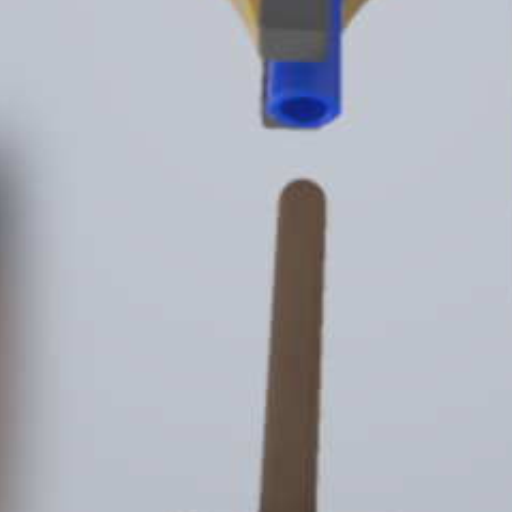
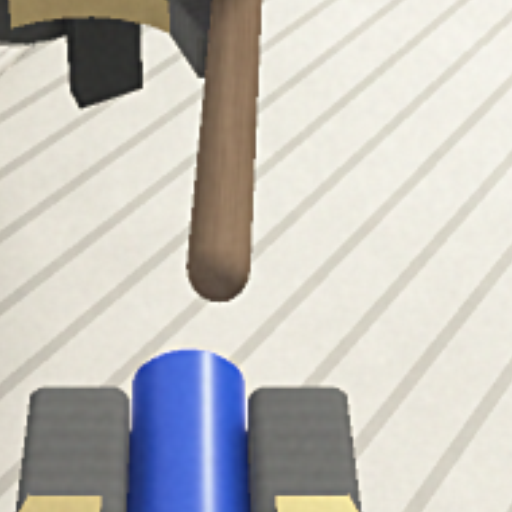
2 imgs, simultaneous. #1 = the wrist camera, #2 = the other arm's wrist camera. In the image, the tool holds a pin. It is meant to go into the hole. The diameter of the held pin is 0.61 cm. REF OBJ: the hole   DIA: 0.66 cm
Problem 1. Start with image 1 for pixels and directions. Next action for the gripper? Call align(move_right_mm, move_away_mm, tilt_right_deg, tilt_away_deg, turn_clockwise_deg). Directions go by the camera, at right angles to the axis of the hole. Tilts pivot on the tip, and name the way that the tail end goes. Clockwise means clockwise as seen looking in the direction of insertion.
align(-0.1, -2.6, 1, -5, 0)
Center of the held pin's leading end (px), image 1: [303, 180]
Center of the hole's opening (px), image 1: [304, 110]
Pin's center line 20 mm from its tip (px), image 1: [295, 346]
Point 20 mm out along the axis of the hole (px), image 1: [300, 260]
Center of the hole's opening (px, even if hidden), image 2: [188, 381]
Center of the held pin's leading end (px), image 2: [216, 295]
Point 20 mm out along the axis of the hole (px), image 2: [188, 195]
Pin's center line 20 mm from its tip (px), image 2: [228, 129]
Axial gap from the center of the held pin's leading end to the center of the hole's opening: 8.6 mm
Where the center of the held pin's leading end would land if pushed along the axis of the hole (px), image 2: [218, 382]
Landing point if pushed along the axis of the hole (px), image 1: [305, 120]

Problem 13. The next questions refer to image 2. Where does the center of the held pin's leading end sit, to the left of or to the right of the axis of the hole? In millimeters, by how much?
2.6 mm right

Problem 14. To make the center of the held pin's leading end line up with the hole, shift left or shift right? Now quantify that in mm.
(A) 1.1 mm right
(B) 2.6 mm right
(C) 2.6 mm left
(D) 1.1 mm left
C

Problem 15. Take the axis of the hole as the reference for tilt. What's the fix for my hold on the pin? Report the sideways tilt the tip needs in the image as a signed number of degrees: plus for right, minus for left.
4.8°
